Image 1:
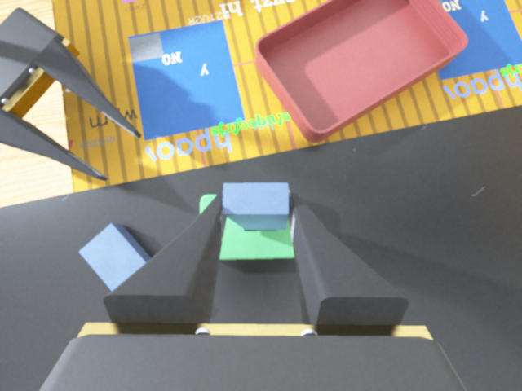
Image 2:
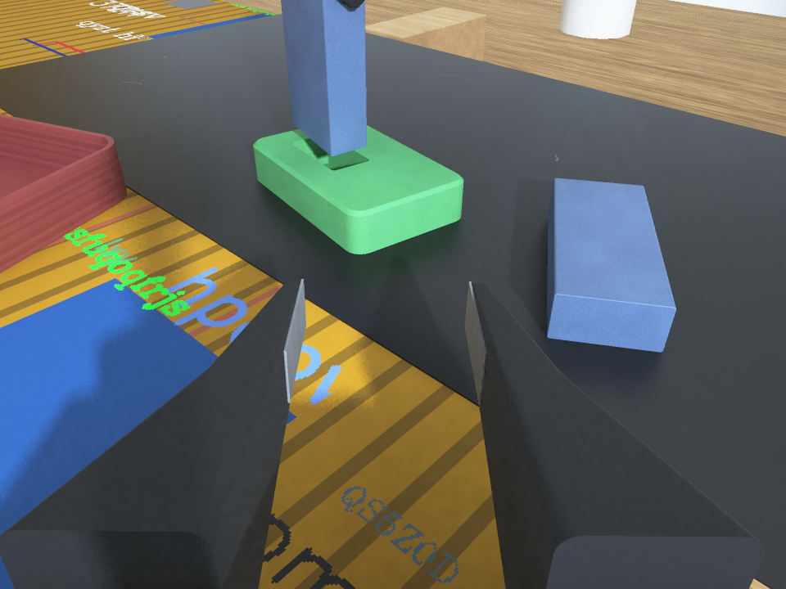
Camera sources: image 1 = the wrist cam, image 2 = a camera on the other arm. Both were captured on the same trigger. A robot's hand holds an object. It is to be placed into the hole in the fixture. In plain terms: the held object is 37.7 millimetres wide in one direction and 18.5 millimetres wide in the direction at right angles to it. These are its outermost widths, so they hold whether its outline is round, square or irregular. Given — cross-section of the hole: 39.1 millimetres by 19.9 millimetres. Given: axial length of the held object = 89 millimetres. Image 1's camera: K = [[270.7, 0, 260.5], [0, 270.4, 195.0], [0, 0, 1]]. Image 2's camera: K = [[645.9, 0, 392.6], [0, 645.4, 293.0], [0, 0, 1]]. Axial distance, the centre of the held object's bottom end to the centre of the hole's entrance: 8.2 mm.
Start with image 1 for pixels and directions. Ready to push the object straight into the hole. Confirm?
Not yet. Tilt the object's rear end 5° right and 3° down in the image, pivoting on its lower end. Then guide it straight in.
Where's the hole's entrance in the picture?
(264,220)
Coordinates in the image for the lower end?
(265,219)
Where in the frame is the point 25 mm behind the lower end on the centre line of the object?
(263,215)
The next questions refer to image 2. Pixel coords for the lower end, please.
(328,134)
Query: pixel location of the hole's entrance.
(329,151)
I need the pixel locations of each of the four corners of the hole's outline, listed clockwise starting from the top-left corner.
(290,142), (326,134), (370,160), (333,171)
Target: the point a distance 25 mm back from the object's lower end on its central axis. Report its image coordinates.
(325,81)
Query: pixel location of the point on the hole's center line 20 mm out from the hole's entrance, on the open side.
(327,109)
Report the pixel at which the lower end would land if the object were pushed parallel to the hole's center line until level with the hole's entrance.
(329,151)
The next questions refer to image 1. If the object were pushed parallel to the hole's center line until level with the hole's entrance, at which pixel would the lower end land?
(264,220)
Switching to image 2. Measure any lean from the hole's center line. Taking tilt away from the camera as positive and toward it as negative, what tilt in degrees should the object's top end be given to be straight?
+6°
